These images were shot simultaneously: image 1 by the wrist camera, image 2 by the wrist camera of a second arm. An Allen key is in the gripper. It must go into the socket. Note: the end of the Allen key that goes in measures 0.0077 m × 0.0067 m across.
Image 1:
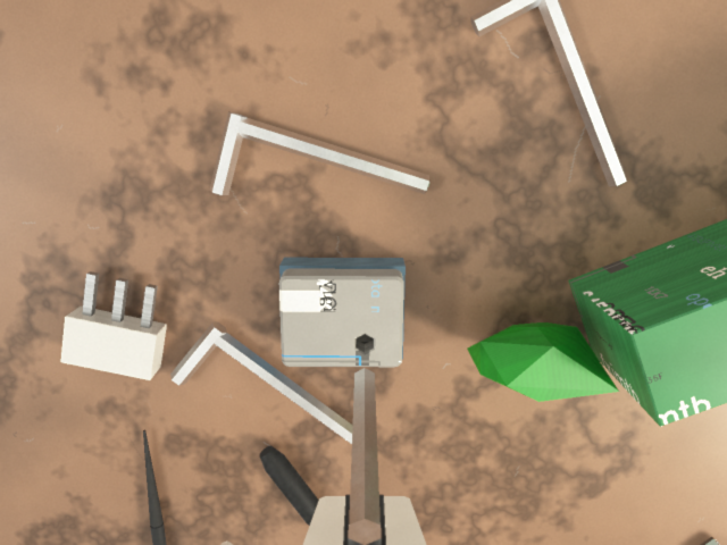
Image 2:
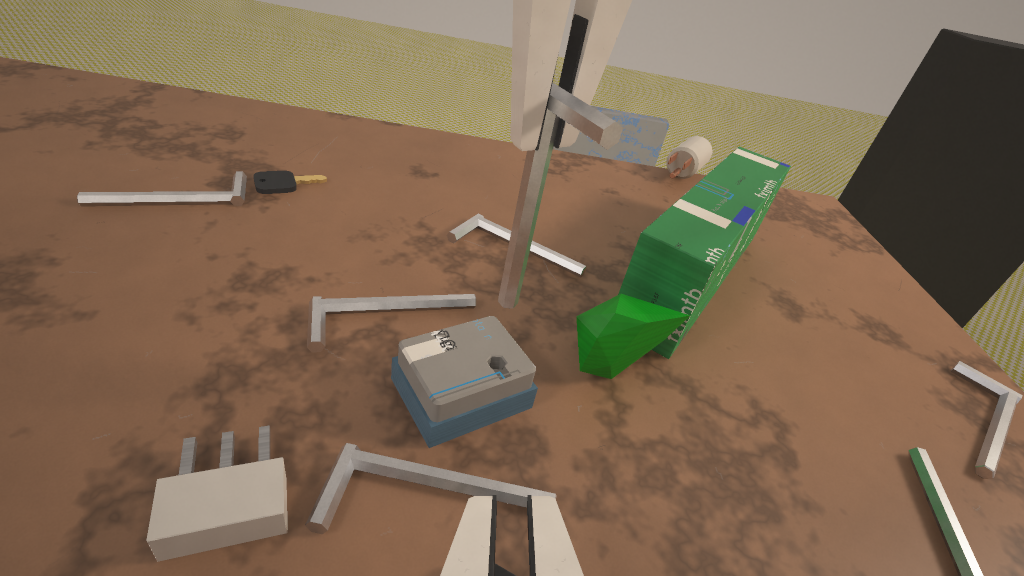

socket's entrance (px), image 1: (364, 343)
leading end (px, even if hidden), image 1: (364, 377)
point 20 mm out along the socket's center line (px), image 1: (364, 366)
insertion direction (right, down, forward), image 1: [0.00, -0.27, 0.96]
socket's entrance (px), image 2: (496, 361)
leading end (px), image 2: (507, 303)
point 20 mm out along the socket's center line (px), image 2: (504, 326)
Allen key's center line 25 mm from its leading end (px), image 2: (519, 248)
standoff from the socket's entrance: 31.0 mm
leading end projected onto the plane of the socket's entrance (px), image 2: (495, 360)
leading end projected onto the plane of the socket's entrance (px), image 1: (364, 341)
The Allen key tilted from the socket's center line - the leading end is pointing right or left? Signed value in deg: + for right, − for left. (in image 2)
0
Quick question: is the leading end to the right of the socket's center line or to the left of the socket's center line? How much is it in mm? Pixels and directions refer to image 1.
0.0 mm
